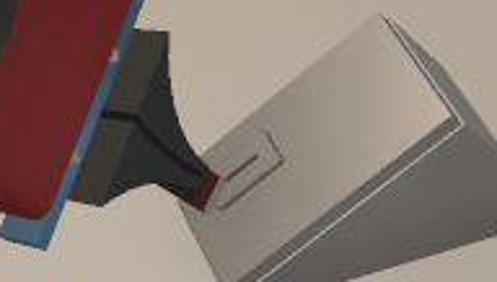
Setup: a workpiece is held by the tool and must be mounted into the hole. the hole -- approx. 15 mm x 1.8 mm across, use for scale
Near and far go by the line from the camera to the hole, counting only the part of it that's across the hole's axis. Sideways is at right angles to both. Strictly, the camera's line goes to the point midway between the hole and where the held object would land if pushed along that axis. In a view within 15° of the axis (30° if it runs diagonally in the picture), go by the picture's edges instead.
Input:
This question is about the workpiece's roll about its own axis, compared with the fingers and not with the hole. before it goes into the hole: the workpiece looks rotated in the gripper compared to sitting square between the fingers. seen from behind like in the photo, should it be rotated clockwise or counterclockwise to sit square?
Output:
counterclockwise
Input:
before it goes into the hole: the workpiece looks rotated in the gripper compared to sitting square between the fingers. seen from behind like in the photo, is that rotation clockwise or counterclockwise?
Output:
clockwise
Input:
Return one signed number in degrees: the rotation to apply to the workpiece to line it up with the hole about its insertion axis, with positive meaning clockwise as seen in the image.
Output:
32.4
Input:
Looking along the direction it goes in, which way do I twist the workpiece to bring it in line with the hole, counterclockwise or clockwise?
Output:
Twist it 32.4° clockwise.
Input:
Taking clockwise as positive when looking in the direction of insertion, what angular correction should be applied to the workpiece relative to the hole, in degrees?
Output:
32.4°
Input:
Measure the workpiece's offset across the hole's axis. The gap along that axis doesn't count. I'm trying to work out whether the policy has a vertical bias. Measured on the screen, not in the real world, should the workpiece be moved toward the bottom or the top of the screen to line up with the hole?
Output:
Top
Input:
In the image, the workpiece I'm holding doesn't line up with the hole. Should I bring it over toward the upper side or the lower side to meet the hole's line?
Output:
upper
